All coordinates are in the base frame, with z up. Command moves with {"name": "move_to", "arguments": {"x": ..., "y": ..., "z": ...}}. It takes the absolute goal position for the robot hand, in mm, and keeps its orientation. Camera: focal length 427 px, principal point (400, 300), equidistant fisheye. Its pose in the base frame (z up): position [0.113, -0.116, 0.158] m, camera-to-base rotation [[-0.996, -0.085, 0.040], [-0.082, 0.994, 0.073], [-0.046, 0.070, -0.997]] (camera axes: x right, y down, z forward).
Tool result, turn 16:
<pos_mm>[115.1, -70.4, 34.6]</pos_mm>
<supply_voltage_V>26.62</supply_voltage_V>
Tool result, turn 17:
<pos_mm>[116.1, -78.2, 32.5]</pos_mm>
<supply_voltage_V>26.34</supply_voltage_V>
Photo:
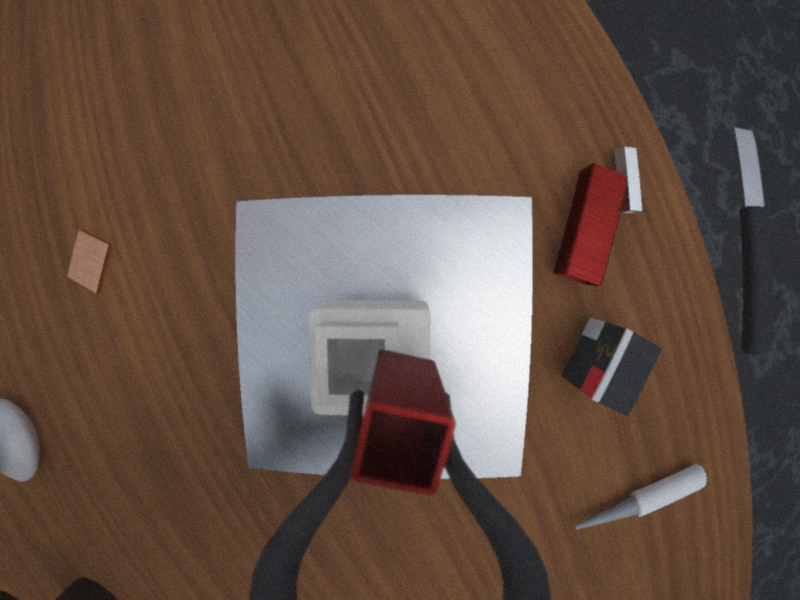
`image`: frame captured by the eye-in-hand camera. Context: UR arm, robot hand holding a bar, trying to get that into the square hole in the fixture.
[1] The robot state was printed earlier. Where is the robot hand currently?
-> [116.1, -78.2, 32.5]
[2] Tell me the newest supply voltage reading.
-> 26.34 V
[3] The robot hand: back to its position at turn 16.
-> {"name": "move_to", "arguments": {"x": 115.1, "y": -70.4, "z": 34.6}}
